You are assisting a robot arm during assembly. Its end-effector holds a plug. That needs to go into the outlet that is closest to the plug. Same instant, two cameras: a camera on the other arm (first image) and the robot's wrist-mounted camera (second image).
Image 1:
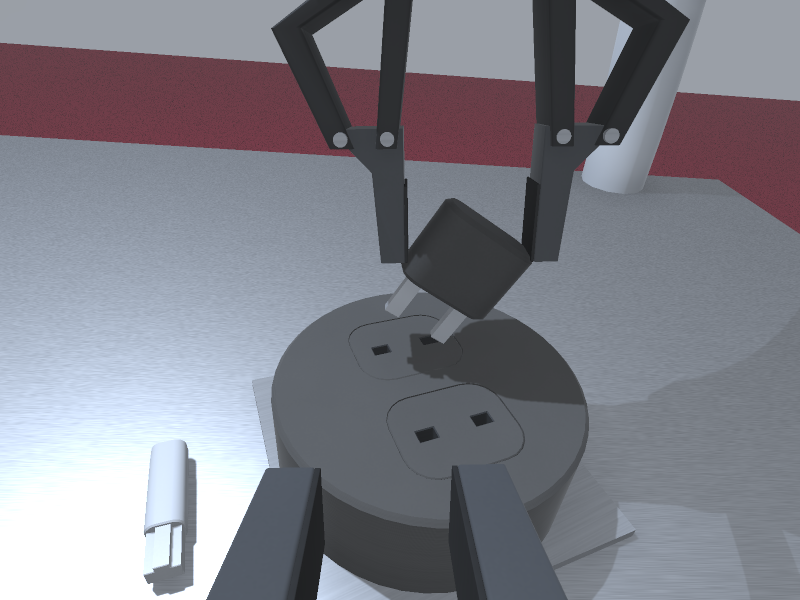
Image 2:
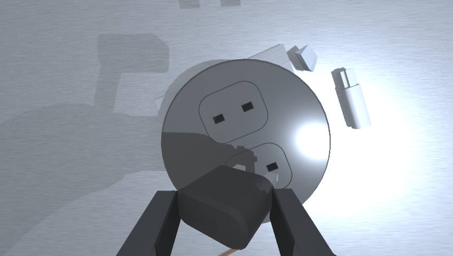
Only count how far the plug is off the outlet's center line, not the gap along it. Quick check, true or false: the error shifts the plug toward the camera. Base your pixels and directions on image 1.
True
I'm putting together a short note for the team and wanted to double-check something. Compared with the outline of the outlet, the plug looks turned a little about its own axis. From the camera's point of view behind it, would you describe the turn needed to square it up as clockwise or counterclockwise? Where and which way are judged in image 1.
Counterclockwise
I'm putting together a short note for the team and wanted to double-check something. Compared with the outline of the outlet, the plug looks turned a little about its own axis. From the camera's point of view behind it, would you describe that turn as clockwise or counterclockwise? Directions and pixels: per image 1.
Clockwise
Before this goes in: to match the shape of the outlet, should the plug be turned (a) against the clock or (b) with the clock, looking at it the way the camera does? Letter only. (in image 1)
a
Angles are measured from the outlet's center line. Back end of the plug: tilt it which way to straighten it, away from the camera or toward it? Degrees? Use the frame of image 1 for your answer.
Toward the camera, 10°
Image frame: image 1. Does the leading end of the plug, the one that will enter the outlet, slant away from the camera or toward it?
toward
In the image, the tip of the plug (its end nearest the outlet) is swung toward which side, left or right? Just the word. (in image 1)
left
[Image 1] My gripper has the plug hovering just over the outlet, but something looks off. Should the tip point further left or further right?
Further right.
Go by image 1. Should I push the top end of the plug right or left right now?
Left
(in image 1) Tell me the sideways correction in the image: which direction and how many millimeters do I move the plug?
Left, 3 mm
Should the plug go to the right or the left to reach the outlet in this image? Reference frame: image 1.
The left
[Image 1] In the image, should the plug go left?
Yes
